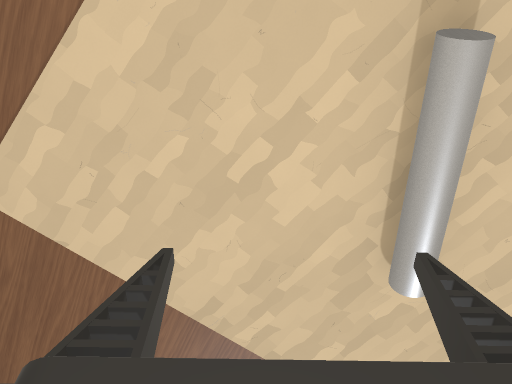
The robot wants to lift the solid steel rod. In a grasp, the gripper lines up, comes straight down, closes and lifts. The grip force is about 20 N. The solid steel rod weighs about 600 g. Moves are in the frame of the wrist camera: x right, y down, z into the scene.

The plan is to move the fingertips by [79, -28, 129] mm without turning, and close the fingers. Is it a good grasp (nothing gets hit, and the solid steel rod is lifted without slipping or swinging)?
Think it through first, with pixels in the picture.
Open fingertips: [358, 171] and [478, 173]
Their height above the table: 8 mm
Way in: clear.
The fingers overlap it by 18 mm from their tips.
Width at the pads: 25 mm
Once gripped, the pads press on it head-on.
Weight: about 600 g
Center of mass: [433, 177], 0 mm horizontally from the middle of where it's gripped
The pads can hold that.
Answer: Yes

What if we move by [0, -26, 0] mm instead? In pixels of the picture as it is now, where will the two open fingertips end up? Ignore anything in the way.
[173, 159] and [414, 164]

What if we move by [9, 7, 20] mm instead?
[214, 269] and [422, 273]
